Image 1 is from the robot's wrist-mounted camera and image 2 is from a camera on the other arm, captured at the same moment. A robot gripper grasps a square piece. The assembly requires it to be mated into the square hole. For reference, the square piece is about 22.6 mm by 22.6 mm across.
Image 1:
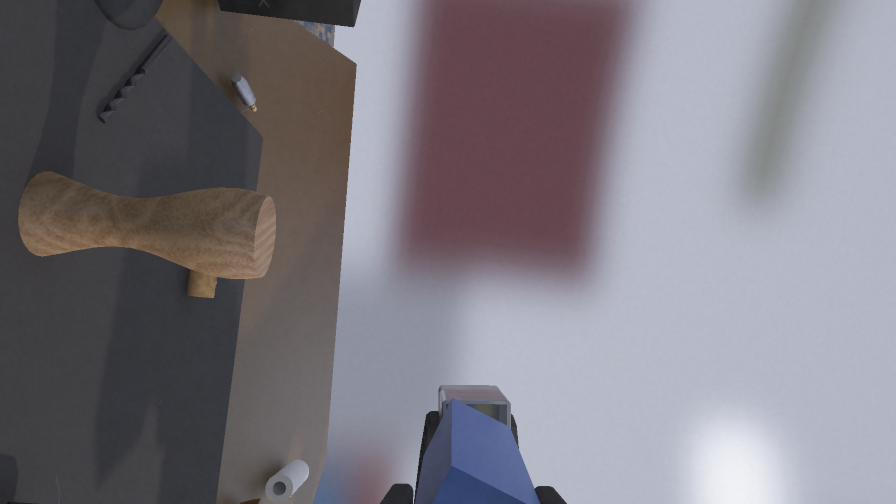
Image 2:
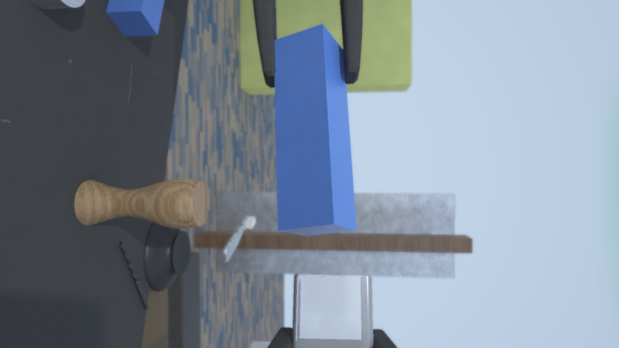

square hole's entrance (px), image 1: (476, 435)
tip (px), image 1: (466, 441)
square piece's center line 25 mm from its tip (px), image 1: (468, 462)
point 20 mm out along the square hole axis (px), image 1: (481, 449)
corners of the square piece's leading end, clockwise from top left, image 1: (452, 397), (509, 426), (481, 485), (423, 456)
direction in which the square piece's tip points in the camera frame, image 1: [0.01, 0.06, 1.00]
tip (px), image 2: (318, 230)
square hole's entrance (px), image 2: (331, 275)
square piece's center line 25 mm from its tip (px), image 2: (315, 167)
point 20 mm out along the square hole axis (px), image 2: (331, 221)
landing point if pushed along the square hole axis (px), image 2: (318, 275)
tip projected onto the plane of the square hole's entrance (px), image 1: (463, 430)
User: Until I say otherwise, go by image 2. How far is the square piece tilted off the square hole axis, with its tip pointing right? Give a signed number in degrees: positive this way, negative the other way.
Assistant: 3
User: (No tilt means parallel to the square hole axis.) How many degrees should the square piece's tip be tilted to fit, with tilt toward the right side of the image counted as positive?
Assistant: -3°
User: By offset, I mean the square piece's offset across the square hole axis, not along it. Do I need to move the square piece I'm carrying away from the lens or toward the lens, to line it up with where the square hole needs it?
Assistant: I need to move it toward the lens.
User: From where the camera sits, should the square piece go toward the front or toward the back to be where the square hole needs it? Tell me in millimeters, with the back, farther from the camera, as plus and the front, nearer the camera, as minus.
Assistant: -1.8 mm
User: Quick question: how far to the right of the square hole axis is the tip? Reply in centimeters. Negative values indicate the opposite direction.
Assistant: -0.51
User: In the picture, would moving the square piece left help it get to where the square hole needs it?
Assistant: No
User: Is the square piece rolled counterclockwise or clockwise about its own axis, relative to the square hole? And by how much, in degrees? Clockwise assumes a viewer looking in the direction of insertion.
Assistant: 26° clockwise
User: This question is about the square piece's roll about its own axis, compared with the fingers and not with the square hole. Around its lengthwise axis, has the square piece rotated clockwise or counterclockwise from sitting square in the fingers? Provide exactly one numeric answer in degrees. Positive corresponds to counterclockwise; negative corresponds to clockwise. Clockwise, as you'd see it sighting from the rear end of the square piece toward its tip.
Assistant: -26
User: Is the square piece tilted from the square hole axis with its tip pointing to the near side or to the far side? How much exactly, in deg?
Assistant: 0°
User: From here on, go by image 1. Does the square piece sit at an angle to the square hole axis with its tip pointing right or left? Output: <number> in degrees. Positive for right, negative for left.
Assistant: 3
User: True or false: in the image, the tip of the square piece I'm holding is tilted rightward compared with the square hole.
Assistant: True
